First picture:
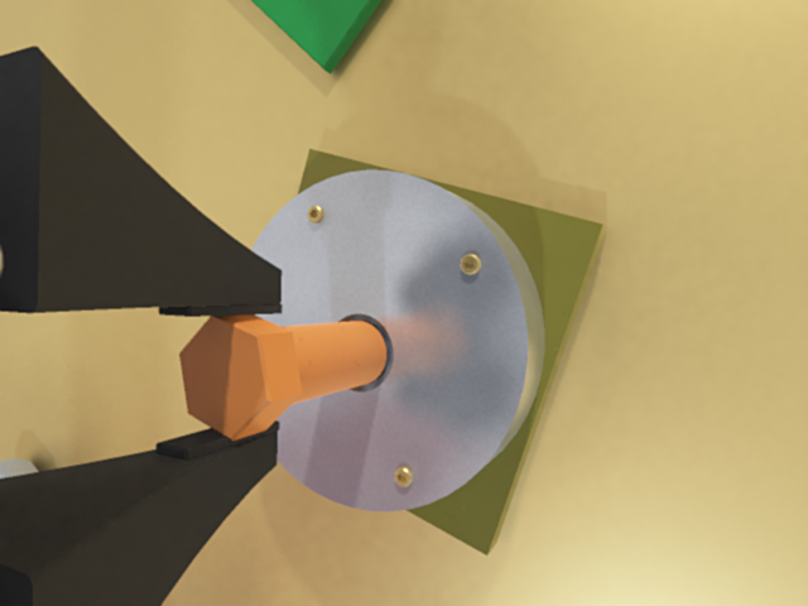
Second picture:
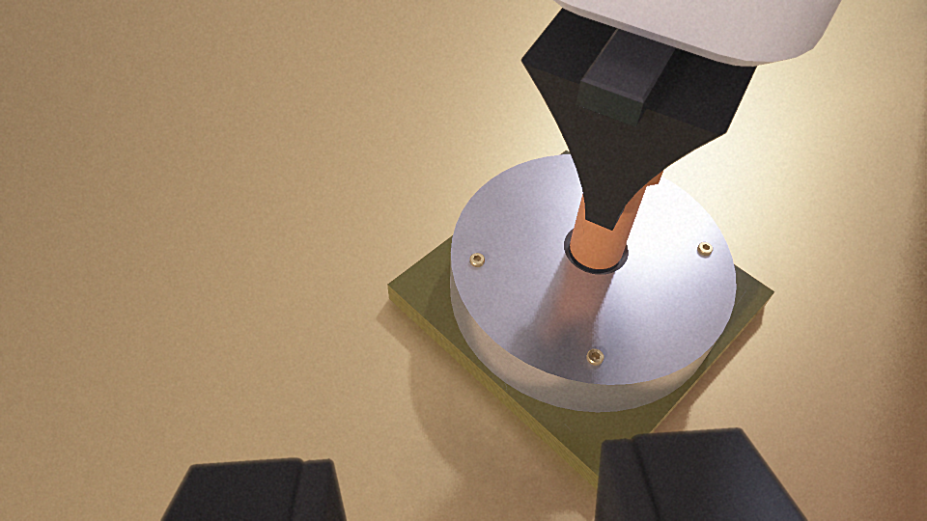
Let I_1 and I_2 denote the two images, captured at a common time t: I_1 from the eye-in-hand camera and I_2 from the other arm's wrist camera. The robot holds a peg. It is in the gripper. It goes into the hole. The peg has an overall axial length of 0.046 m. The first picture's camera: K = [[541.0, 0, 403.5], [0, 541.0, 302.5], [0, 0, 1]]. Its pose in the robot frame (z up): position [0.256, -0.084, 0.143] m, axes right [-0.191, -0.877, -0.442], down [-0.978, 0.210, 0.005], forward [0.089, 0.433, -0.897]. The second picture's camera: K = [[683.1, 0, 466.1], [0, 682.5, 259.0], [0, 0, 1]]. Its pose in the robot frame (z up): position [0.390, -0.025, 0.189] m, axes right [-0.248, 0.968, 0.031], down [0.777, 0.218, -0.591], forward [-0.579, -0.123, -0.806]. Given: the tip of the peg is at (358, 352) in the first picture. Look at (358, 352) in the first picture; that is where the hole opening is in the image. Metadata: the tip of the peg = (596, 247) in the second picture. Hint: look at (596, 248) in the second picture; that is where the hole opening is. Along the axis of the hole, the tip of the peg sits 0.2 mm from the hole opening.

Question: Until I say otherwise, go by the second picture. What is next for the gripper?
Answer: It's lined up and straight, so push it straight in.
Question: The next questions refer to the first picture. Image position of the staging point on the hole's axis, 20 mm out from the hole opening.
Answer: (311, 360)
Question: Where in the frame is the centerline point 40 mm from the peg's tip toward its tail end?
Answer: (246, 372)
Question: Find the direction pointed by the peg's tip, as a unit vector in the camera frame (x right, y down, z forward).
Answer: [0.44, -0.01, 0.90]
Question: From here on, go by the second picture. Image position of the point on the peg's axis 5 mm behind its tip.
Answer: (599, 237)
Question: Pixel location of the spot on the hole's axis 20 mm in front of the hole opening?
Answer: (609, 204)
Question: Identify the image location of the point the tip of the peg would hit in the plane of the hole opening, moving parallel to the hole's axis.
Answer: (596, 248)
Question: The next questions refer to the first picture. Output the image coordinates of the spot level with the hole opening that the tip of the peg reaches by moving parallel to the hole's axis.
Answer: (358, 352)
